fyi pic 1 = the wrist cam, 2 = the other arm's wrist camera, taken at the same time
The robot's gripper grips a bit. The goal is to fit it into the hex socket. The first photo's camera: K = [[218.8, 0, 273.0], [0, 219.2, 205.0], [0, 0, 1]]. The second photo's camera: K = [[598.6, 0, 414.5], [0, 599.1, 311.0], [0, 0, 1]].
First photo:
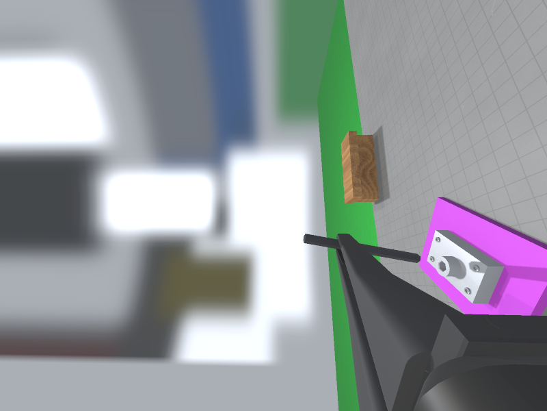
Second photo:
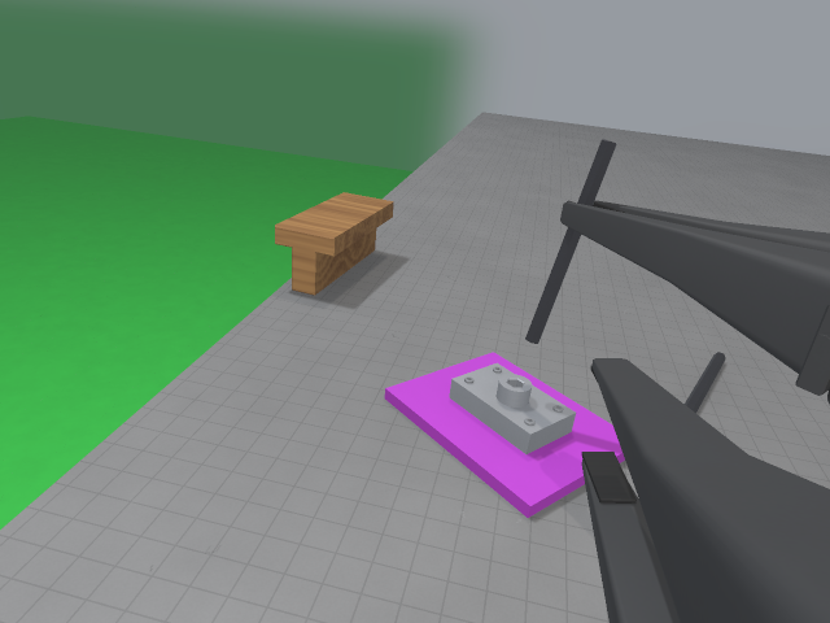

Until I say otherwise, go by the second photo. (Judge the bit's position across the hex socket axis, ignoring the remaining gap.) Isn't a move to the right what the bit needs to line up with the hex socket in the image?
No

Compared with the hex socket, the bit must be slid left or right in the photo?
Left

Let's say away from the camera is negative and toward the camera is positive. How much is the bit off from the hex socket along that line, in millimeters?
-5 mm

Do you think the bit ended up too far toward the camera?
No

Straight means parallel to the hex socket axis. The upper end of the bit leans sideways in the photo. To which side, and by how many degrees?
Right, 9°

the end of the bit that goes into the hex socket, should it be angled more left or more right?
right

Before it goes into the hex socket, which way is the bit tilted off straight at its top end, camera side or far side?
Far side

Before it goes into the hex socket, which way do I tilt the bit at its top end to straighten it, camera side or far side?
Camera side

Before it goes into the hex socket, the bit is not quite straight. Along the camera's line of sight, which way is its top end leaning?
Away from the camera
